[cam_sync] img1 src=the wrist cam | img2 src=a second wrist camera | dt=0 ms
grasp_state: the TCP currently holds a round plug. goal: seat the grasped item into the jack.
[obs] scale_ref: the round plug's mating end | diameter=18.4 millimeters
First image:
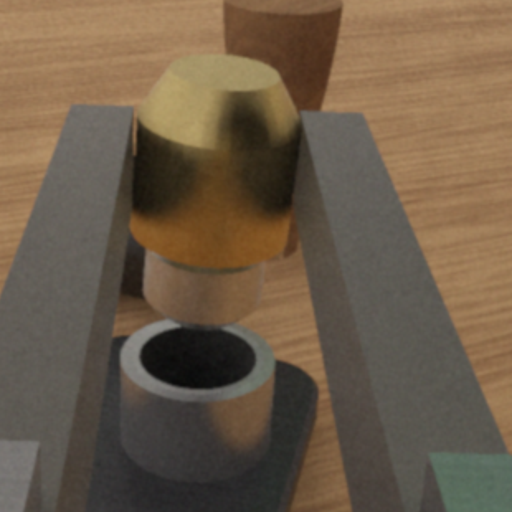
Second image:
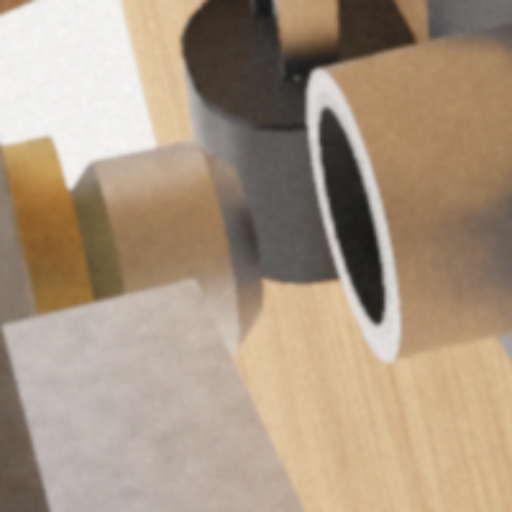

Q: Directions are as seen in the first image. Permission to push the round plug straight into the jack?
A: Not yet. Swing the round plug's rear end 3.3 deg left, pivoting on its tip. Then slide it straight in.
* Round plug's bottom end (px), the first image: (200, 307)
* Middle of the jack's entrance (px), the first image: (197, 356)
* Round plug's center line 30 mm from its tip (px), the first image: (218, 130)
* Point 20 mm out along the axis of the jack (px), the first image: (201, 244)
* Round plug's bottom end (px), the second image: (243, 241)
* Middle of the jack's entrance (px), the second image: (351, 216)
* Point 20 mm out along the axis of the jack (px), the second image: (114, 274)
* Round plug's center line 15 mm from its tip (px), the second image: (66, 277)
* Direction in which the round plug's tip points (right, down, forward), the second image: [0.98, -0.20, -0.05]
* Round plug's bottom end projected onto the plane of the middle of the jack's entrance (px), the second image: (350, 214)
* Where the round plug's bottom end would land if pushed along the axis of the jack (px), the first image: (198, 356)
